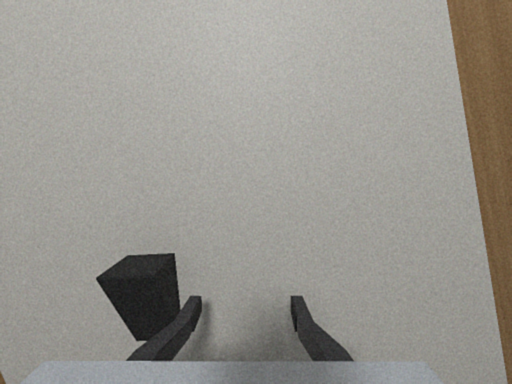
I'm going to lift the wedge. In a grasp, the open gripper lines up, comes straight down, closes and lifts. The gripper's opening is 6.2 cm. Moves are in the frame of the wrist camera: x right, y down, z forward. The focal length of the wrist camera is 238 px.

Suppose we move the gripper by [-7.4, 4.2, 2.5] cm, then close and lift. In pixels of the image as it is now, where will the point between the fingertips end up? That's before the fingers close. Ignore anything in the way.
[155, 341]

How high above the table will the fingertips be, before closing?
1.1 cm

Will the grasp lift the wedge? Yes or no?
No

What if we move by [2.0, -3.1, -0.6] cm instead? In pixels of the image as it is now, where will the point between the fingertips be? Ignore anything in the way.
[275, 261]

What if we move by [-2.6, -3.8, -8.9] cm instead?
[155, 312]

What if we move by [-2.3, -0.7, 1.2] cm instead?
[216, 286]
